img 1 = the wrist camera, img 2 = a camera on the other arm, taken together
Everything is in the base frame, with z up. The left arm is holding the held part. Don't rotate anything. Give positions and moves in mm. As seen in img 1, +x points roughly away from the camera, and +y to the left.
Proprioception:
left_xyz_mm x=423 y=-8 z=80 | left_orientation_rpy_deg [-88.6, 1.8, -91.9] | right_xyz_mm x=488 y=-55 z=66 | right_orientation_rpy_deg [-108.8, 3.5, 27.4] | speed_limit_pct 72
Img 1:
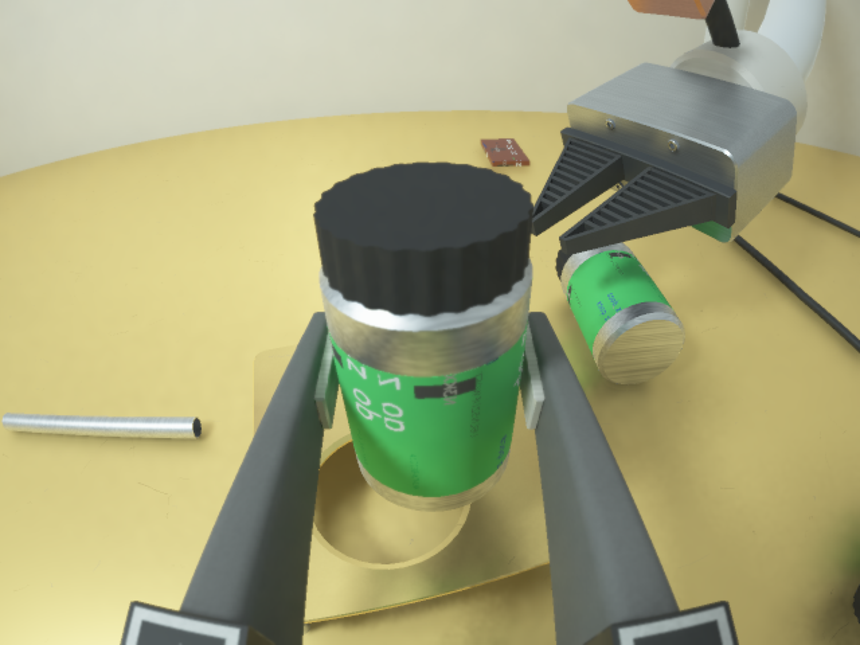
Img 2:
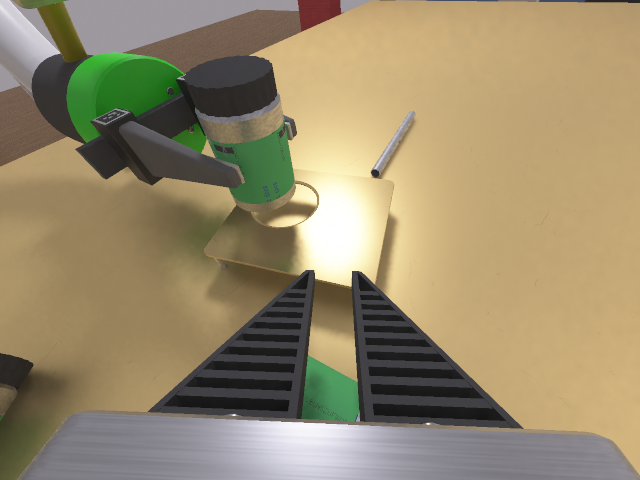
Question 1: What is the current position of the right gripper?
x=488 y=-55 z=66
